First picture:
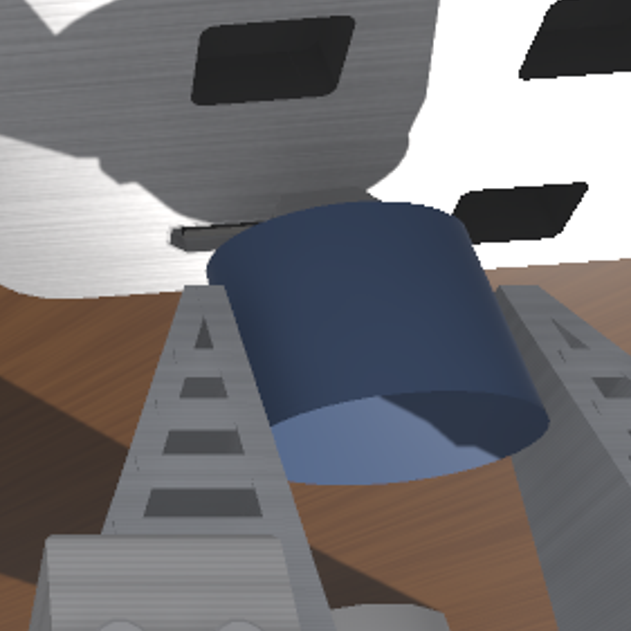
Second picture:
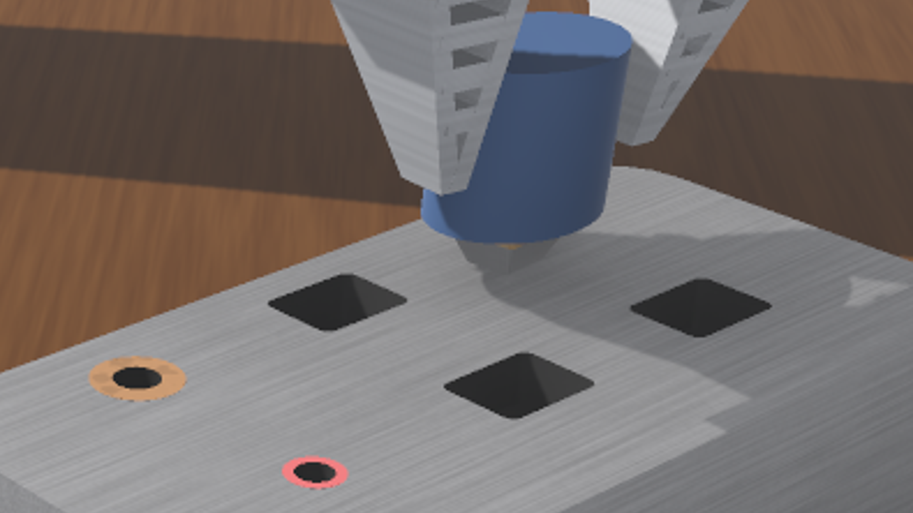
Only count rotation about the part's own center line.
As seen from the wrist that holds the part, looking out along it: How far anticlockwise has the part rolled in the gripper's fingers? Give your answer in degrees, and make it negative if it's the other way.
12
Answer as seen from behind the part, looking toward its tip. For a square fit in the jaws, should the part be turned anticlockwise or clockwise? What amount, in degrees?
clockwise, 12°
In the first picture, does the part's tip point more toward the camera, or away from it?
away
